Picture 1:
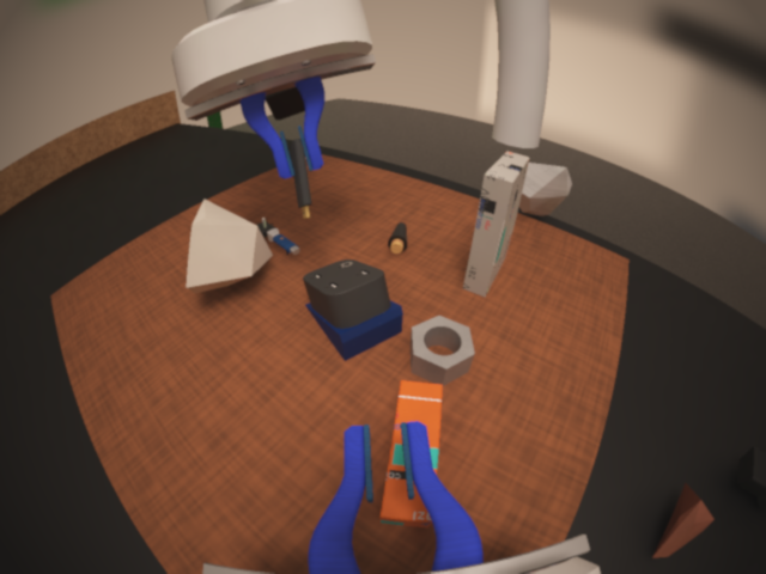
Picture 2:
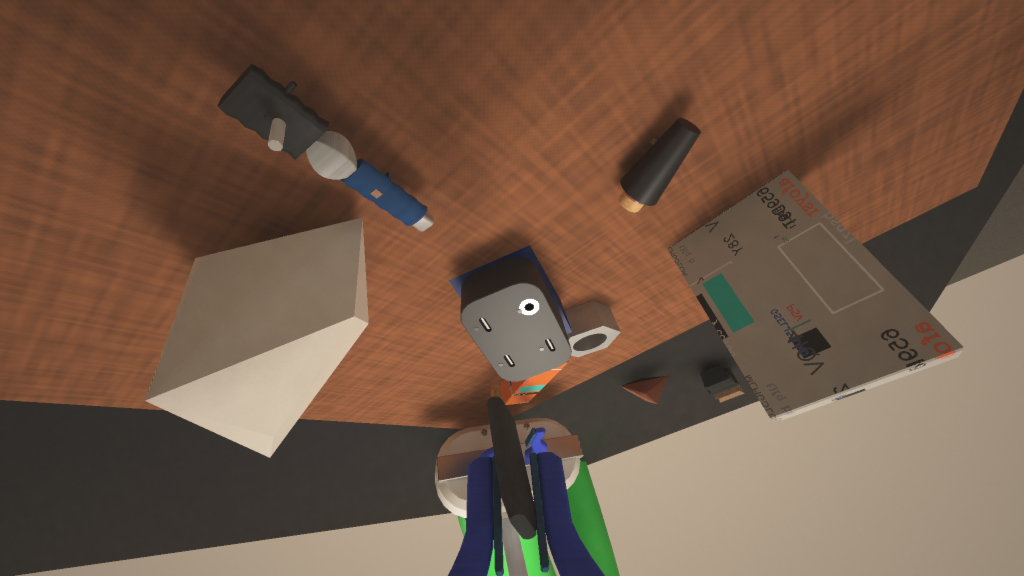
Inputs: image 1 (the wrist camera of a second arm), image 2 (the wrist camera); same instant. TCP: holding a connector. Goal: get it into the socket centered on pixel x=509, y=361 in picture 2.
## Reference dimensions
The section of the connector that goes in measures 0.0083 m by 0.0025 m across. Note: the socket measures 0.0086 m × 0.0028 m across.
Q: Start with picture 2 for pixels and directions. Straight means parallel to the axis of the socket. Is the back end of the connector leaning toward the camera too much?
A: Yes

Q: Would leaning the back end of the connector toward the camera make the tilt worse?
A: Yes

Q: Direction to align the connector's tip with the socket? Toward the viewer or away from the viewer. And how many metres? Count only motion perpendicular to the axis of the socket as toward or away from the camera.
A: 0.0204 m away

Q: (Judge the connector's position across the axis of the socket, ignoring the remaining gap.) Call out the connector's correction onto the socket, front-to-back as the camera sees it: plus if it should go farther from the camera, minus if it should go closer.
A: +20.4 mm

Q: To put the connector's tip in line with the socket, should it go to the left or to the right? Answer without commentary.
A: Right

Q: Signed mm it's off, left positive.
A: 5.8 mm

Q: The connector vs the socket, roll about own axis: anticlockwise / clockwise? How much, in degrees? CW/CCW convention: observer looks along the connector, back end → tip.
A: 1° clockwise

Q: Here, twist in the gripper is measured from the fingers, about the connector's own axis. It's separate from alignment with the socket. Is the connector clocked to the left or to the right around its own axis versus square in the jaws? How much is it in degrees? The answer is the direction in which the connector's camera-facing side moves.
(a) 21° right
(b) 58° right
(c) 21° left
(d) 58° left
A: c

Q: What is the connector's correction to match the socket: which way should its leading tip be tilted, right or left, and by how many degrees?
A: Right, 5 degrees

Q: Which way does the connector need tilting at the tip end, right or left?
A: Right

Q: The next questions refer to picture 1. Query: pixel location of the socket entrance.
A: [333, 284]

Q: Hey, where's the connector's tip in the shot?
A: [306, 218]

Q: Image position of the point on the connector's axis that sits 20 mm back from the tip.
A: [301, 184]

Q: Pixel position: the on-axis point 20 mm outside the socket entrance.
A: [324, 250]

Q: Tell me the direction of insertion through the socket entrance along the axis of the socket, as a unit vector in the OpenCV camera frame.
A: [0.20, 0.90, 0.38]

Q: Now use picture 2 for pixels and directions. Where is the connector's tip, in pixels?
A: [497, 397]

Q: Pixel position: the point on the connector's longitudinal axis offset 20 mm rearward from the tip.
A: [506, 442]

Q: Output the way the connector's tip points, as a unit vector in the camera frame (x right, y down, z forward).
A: [-0.16, -0.42, 0.89]

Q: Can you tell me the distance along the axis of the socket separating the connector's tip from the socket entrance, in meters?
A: 0.0361

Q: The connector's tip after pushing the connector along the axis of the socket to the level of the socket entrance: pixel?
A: [492, 328]

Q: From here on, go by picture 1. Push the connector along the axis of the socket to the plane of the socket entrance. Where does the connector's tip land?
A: [322, 275]

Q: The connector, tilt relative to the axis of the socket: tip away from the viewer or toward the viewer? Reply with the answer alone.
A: Toward

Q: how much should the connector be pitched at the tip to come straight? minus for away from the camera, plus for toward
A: -9°
